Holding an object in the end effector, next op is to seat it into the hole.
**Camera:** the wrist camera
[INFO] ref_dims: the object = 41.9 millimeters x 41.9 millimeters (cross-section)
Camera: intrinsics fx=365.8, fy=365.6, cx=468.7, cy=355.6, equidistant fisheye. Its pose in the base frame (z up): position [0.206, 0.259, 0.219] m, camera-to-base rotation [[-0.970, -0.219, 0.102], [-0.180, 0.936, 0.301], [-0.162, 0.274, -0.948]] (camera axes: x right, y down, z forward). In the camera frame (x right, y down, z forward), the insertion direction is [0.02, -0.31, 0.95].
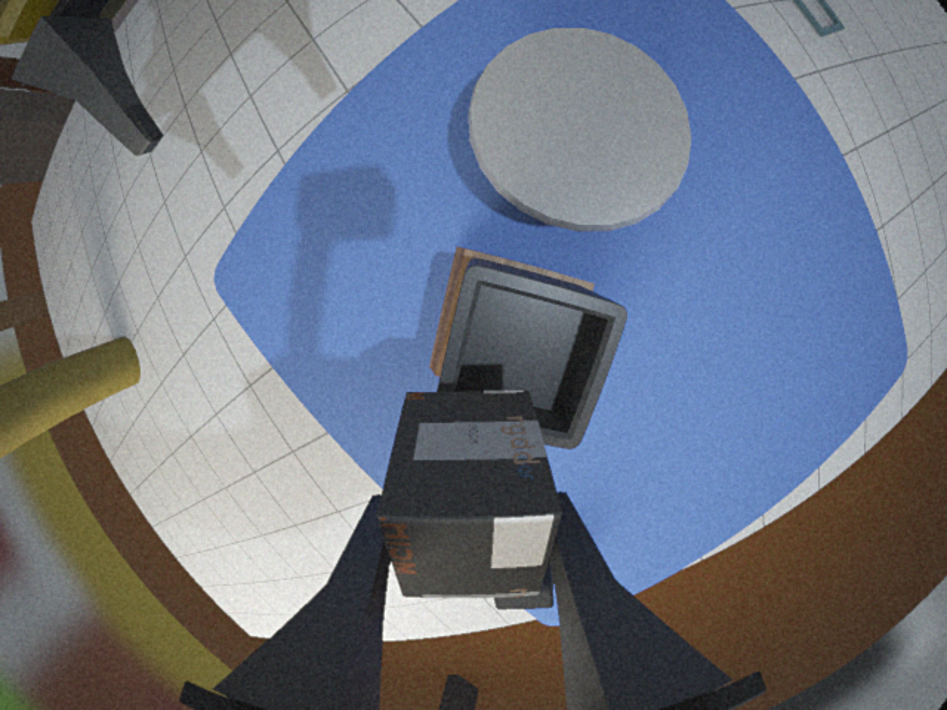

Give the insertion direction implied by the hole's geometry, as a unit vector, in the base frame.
[0.15, -0.01, -0.99]
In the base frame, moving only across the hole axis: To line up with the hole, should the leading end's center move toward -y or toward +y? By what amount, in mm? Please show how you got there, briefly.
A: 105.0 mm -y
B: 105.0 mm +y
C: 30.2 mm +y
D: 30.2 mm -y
Move to the right ≈ 25.5 mm, along [-0.94, -0.32, -0.14]
Move away from the viewer ≈ -23.2 mm, along [-0.32, 0.95, -0.06]
y: 25.5 × -0.32 + -23.2 × 0.95 = -30.2 mm
Answer: D
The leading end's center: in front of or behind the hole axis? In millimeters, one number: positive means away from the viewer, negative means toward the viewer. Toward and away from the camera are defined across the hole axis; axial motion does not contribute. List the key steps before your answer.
Leading end at [468, 438], hole at [529, 366]
Gap along the axis ≈ 4.9 mm
Pushed straight in, it lands at [468, 432]
Its miss has a component of 56.8 px away from the viewer
Scale that way ≈ 2.45 px/mm
Offset = 56.8 / 2.45 = 23.2 mm
Answer: 23.2
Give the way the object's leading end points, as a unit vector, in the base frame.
[0.20, -0.14, -0.97]
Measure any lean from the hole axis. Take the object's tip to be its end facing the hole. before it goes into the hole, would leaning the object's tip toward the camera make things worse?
yes
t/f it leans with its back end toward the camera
false
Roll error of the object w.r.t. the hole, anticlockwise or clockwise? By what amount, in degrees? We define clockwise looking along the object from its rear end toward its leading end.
anticlockwise, 14°
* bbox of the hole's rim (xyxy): [450, 286, 610, 435]
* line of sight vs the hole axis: 21°
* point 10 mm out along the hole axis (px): [533, 377]
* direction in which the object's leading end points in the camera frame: [-0.01, -0.44, 0.90]
